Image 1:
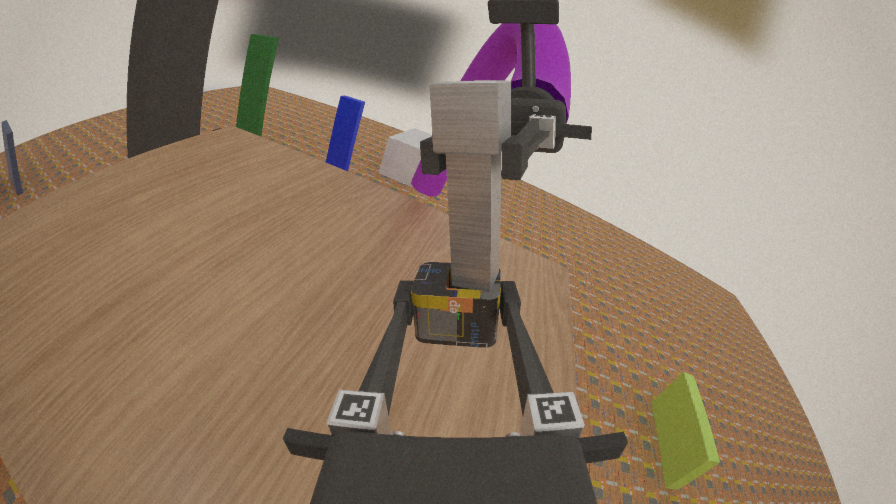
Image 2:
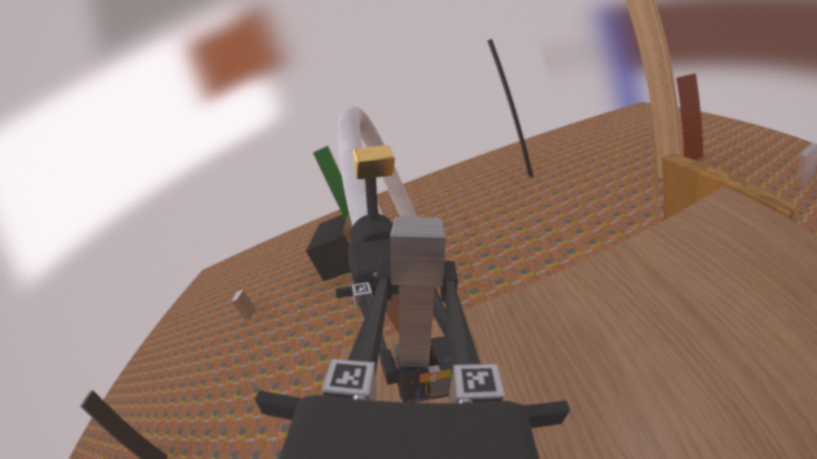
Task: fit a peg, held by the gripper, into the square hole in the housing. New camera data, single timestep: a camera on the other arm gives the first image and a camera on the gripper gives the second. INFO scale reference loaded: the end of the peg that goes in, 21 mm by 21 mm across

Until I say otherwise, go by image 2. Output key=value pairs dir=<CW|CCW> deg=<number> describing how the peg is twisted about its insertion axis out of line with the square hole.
dir=CW deg=12.7
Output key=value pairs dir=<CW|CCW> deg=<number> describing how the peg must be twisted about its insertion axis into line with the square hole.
dir=CCW deg=12.7
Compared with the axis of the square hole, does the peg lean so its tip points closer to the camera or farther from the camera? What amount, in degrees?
1.5° closer
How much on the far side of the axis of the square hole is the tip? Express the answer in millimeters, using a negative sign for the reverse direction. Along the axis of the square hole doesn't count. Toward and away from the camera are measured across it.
-1
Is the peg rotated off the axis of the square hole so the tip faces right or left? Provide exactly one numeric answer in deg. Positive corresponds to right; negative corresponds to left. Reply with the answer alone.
-1.3
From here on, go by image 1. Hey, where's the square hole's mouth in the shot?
(466, 278)
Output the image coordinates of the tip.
(476, 278)
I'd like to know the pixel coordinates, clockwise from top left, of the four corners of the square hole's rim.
(450, 267), (487, 269), (485, 290), (444, 288)
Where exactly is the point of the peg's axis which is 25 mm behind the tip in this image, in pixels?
(476, 238)
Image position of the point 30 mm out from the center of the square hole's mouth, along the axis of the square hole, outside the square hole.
(467, 229)
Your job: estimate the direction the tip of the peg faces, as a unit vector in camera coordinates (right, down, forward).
[0.05, 0.88, 0.48]
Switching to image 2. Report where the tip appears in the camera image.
(414, 356)
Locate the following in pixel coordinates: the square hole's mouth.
(421, 356)
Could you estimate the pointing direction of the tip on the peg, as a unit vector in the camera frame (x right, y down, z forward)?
[-0.01, 0.93, 0.38]
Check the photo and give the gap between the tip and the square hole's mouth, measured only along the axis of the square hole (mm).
1
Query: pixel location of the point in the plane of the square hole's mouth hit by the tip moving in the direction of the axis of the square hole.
(414, 357)
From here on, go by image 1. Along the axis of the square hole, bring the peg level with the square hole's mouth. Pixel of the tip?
(476, 279)
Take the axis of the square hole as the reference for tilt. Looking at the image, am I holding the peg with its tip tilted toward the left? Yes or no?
No
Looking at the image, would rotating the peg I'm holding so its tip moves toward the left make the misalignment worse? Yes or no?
No
